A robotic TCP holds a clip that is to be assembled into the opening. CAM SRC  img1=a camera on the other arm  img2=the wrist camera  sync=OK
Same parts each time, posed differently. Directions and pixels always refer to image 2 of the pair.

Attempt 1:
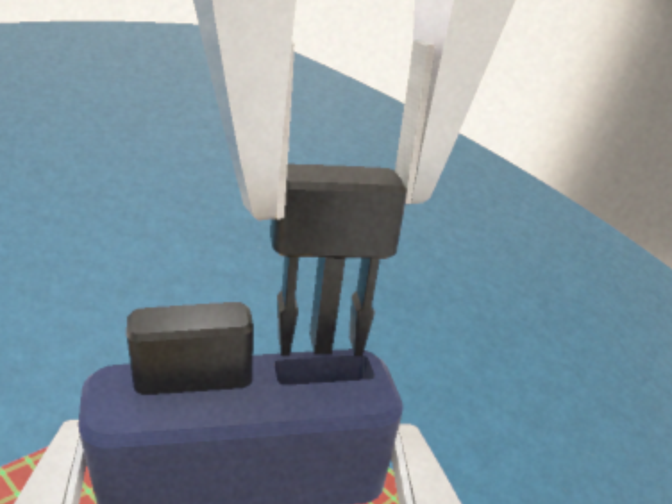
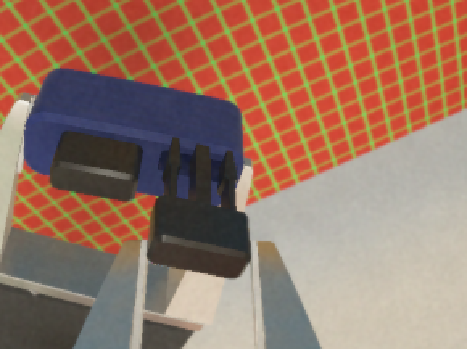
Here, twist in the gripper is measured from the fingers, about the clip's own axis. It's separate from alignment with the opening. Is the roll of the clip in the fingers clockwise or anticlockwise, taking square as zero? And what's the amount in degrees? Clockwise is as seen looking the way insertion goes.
Clockwise, 17°

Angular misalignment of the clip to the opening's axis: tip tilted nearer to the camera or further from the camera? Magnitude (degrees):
0°

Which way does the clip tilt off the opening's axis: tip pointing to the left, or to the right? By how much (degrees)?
Left, 1°

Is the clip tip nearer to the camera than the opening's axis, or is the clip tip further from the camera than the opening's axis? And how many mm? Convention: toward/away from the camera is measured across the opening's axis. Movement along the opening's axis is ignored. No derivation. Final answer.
Nearer, 6 mm

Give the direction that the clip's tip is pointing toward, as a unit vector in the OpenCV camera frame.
[0.02, -0.71, 0.70]

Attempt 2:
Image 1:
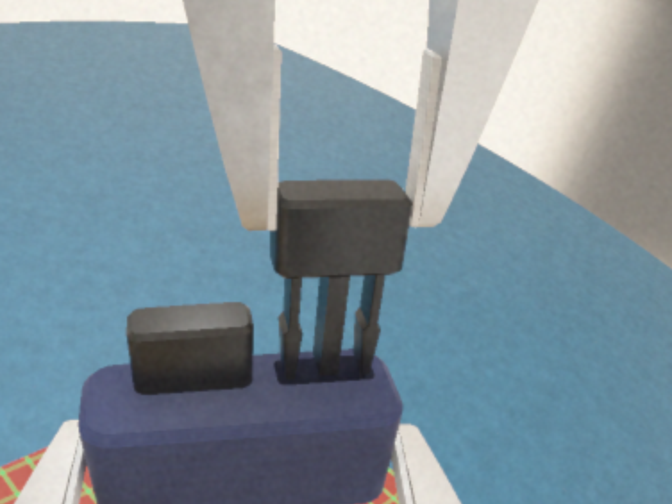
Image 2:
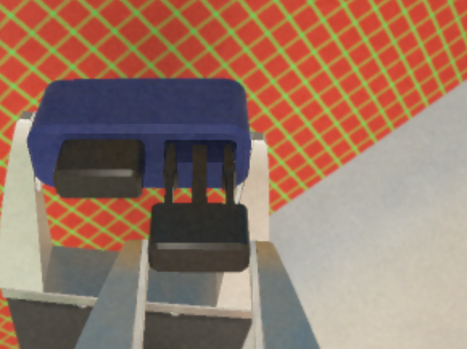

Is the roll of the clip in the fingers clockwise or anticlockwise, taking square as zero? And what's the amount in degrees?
0°

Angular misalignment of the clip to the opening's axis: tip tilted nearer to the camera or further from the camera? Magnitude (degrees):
0°

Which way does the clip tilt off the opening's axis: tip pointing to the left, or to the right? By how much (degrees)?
0°

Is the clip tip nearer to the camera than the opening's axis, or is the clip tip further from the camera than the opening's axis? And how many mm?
0 mm

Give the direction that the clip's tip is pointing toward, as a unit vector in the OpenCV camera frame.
[0.02, -0.71, 0.70]

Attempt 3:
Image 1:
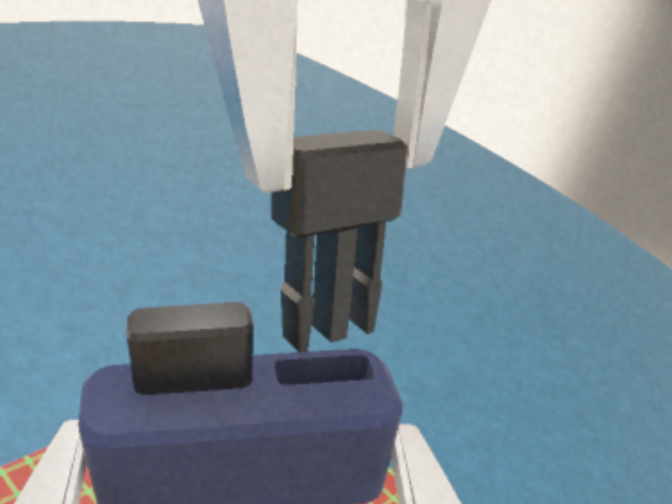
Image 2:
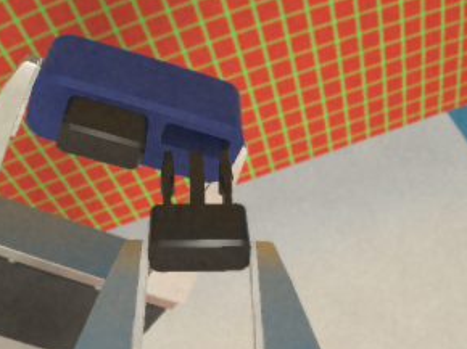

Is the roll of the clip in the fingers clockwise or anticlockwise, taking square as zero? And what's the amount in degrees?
0°

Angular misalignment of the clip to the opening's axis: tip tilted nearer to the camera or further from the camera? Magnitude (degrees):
Further, 5°

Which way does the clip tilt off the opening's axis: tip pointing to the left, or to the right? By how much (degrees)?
Left, 2°

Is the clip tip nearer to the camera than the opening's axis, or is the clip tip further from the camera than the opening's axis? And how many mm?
0 mm

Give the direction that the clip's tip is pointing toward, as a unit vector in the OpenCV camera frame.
[-0.01, -0.65, 0.76]

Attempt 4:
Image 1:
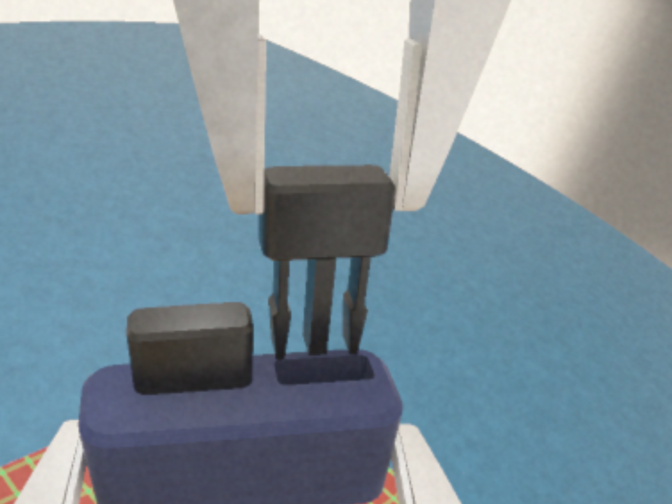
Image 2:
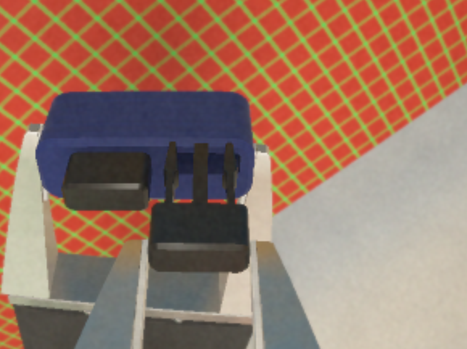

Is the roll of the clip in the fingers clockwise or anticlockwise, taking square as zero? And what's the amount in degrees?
0°

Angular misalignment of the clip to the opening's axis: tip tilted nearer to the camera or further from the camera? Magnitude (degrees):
Nearer, 1°

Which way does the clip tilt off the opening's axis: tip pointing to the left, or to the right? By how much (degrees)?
Right, 1°

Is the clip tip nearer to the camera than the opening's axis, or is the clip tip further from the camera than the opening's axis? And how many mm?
Nearer, 5 mm

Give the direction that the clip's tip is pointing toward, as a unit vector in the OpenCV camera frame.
[0.03, -0.72, 0.69]
